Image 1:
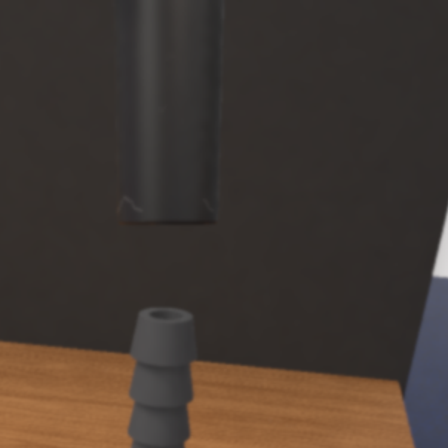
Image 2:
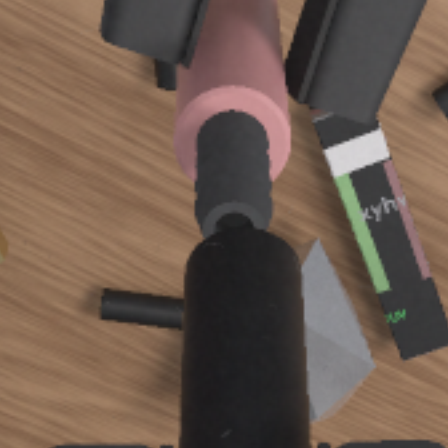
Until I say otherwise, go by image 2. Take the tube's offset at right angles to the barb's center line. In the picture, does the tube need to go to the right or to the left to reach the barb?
It needs to go to the left.
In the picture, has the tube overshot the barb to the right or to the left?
It has overshot to the right.
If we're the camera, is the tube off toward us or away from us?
toward us
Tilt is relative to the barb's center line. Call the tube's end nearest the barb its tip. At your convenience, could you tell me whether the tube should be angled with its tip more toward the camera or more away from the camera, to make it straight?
Away
